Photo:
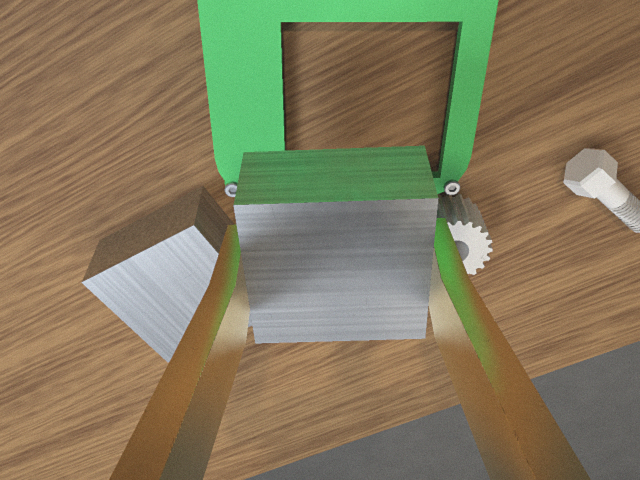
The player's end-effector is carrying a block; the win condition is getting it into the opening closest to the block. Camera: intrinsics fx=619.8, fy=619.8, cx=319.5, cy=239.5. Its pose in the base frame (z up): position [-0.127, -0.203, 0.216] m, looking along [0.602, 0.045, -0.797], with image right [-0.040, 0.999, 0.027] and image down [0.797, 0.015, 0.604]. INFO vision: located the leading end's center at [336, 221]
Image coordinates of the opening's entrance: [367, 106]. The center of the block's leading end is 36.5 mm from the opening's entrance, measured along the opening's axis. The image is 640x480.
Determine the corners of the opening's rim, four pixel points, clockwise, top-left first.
[280, 22], [462, 21], [440, 177], [285, 179]
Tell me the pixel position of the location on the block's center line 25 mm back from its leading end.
[337, 275]
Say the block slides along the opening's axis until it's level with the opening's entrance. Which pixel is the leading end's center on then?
[331, 161]
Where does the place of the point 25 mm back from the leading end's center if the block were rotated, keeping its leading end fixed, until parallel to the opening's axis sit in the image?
[340, 273]
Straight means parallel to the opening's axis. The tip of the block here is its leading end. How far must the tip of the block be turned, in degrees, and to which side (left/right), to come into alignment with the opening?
2 degrees, left
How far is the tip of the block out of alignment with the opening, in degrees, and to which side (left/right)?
2 degrees, right
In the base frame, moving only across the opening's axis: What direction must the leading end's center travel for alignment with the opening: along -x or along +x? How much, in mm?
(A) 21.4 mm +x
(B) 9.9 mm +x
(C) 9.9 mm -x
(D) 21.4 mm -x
D
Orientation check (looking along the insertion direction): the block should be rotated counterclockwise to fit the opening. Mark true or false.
False
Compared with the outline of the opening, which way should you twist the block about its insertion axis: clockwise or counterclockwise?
Twist it clockwise.
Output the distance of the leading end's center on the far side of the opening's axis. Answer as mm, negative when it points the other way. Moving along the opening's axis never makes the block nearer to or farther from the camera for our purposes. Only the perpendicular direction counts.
18.9
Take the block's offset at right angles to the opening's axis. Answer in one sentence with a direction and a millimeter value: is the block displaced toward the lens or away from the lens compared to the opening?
It is displaced 18.9 mm away from the lens.
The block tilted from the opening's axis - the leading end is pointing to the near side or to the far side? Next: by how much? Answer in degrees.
Near side, 1°
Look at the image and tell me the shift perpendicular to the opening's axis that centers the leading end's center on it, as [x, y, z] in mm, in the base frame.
[-21.4, 11.0, 0.0]
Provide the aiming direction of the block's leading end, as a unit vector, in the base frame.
[-0.03, 0.03, -1.00]
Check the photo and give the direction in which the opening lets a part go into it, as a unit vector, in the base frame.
[0.00, 0.00, -1.00]
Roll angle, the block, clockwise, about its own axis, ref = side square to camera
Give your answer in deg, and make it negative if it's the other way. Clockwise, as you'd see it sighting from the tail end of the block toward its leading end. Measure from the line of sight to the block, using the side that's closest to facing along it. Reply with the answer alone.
0
